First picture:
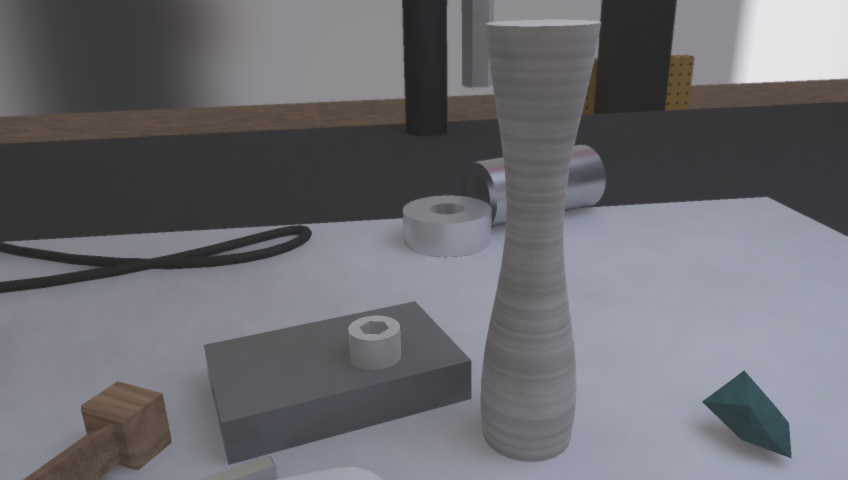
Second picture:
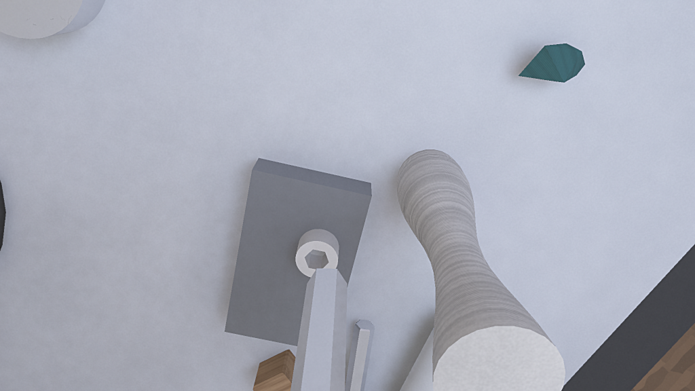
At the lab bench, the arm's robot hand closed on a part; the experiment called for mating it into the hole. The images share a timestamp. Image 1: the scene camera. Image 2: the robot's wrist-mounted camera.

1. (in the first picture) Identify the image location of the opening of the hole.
(374, 327)
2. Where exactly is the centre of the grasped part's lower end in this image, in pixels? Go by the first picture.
(477, 86)
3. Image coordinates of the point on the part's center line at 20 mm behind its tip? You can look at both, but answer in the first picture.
(477, 18)
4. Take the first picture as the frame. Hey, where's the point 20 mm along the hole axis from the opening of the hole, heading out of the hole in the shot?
(371, 272)
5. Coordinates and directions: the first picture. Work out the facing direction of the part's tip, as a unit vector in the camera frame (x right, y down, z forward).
[0.03, 0.93, 0.37]
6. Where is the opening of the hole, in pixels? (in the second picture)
(316, 259)
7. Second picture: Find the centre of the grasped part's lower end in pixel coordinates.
(327, 282)
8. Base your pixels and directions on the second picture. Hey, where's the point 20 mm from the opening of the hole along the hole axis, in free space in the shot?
(312, 286)
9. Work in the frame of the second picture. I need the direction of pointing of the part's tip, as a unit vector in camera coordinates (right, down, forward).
[0.01, -0.39, 0.92]
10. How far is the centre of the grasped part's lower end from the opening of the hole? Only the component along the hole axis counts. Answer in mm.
75.8 mm
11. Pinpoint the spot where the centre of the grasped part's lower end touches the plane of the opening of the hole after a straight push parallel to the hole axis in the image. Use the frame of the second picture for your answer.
(338, 175)
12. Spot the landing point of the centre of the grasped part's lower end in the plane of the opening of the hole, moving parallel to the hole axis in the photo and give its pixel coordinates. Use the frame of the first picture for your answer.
(476, 306)
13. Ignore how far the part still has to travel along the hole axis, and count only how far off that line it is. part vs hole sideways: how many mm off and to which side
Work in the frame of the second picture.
4.1 mm, right
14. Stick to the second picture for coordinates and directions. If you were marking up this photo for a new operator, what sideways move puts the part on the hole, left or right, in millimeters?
Left, 4.1 mm
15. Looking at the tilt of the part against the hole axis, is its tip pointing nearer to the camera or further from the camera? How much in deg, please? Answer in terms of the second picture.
0 degrees
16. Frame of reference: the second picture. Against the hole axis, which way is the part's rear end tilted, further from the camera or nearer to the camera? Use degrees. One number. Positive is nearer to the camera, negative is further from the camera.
0
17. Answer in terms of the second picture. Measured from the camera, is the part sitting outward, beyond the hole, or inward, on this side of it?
Inward
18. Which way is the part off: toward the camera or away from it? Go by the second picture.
Toward the camera, 37.3 mm.
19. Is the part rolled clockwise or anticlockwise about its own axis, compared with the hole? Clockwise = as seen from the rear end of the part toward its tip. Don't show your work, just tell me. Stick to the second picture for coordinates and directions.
Anticlockwise
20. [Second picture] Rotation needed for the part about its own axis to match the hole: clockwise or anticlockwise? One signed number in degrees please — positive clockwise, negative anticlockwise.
13
